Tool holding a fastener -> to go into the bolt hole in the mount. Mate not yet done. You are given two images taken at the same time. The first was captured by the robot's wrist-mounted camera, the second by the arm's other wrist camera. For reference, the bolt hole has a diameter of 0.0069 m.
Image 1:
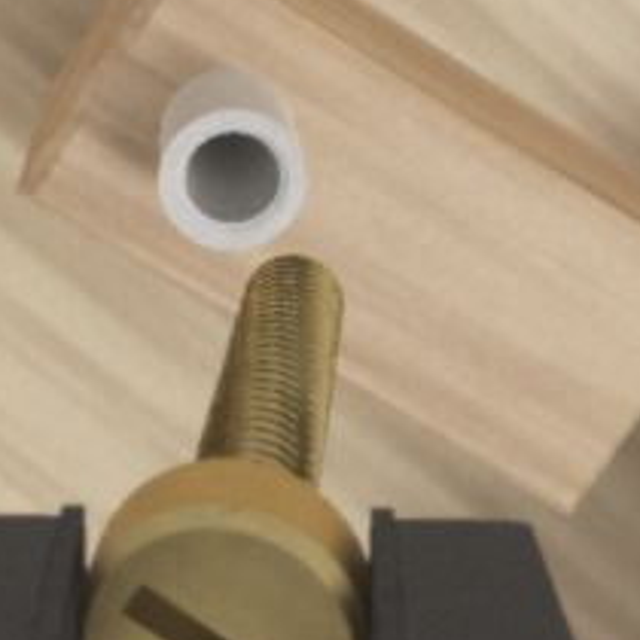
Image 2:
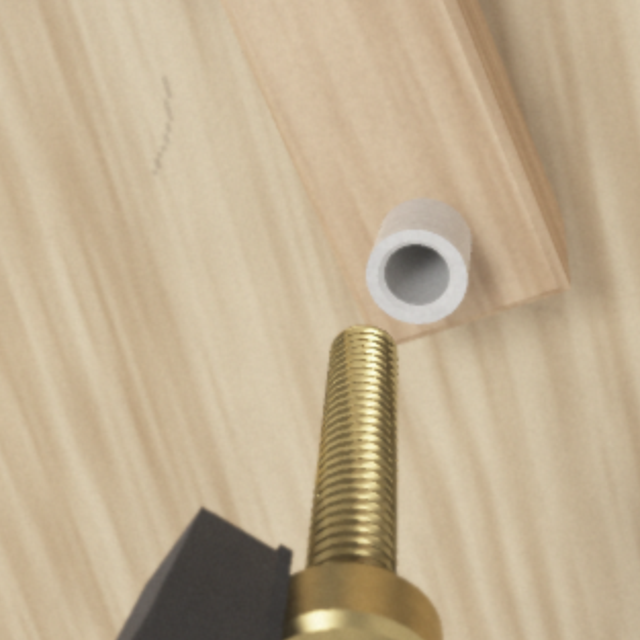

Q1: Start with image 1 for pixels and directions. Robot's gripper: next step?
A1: Tilt the fastener's rear end 9 degrees right and 3 degrees to the far side, pivoting on its tip. Move the fastener 3 mm left. Then slide it straight in.
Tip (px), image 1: x=294, y=299
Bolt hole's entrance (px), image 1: x=232, y=180
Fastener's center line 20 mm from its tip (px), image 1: x=256, y=477
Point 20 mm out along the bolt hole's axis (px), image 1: x=243, y=307
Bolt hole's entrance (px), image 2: x=416, y=277
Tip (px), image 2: x=364, y=352
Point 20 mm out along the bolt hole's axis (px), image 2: x=393, y=372
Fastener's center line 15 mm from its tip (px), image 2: x=356, y=474
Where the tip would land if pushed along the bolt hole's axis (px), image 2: x=391, y=262
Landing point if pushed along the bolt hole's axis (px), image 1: x=274, y=177
